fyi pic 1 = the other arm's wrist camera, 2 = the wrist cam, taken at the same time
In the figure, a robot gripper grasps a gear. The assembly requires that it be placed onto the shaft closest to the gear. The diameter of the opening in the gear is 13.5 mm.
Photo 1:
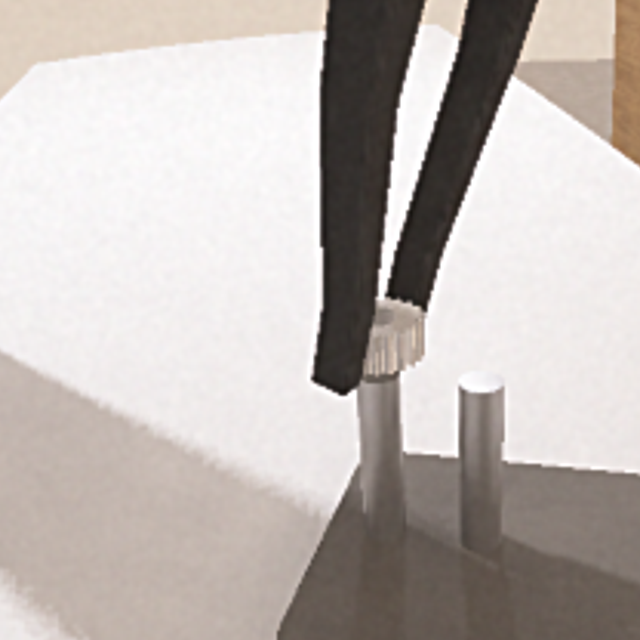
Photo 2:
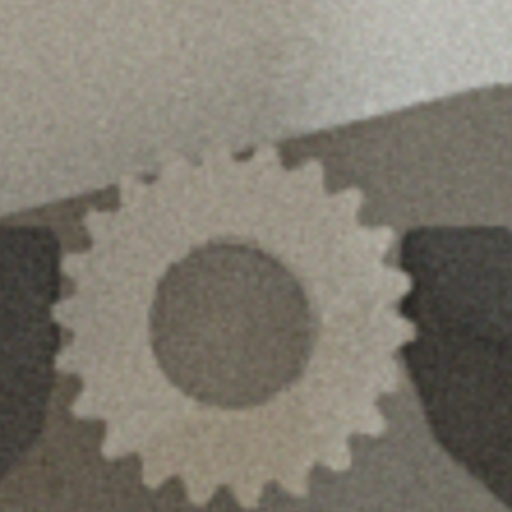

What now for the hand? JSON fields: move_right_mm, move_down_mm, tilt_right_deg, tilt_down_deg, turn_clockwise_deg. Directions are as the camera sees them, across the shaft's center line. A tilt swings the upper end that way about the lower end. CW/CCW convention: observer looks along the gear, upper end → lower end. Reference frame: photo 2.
{"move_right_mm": 0.0, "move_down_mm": 0.0, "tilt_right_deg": 0, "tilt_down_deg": 0, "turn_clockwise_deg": 0}
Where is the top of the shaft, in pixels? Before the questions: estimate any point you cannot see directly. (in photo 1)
(377, 373)
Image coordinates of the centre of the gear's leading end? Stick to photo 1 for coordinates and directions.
(376, 353)
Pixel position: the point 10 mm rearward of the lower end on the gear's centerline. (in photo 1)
(375, 322)
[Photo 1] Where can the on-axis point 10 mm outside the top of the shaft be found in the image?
(376, 342)
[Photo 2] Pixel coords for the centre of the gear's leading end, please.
(230, 325)
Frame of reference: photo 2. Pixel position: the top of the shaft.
(228, 327)
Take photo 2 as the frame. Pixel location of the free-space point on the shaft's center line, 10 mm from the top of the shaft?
(230, 324)
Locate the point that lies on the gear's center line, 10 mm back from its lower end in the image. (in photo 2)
(232, 322)
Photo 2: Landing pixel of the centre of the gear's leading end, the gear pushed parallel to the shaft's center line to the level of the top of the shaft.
(228, 327)
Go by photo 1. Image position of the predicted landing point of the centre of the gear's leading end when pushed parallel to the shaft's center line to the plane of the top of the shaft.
(377, 373)
